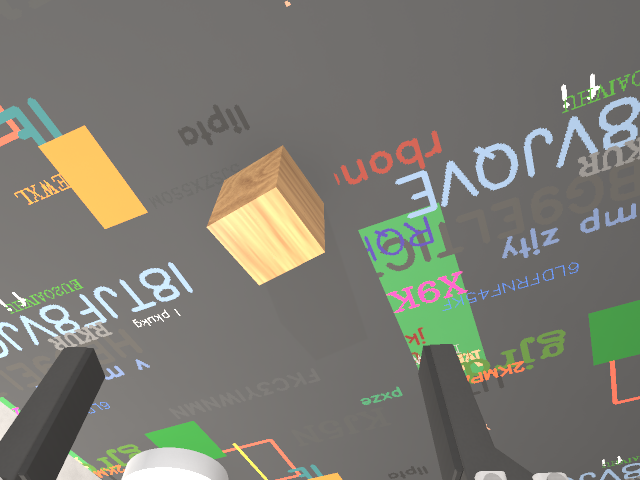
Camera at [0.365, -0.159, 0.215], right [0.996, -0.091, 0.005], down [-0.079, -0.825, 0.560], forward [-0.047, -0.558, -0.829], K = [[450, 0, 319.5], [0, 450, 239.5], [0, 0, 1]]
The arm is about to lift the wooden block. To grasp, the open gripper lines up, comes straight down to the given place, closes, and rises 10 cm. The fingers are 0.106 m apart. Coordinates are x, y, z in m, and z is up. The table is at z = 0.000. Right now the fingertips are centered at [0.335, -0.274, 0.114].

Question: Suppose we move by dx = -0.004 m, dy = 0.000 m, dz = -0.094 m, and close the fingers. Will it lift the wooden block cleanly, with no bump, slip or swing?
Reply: Yes
